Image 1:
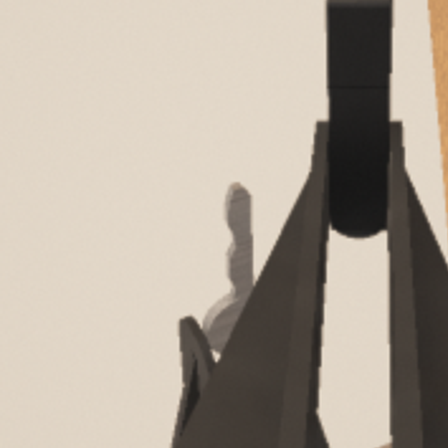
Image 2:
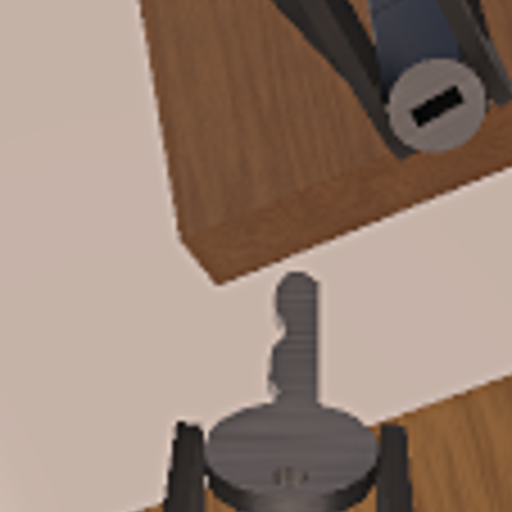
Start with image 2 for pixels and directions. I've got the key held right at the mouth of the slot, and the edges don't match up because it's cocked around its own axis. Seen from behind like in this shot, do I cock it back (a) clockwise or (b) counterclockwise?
b
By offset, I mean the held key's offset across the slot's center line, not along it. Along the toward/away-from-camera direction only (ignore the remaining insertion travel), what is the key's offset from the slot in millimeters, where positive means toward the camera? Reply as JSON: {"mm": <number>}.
{"mm": -20.5}
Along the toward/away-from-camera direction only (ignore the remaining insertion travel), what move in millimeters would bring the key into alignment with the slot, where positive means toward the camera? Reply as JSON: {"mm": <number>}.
{"mm": 20.5}
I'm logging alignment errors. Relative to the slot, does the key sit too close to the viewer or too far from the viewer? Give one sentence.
It sits too far from the viewer.
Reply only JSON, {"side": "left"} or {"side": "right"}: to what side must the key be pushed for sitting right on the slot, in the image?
{"side": "right"}
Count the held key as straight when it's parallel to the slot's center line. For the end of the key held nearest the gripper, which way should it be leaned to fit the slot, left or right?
right
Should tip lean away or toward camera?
away
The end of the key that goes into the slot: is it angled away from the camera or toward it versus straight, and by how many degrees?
Toward the camera, 2°
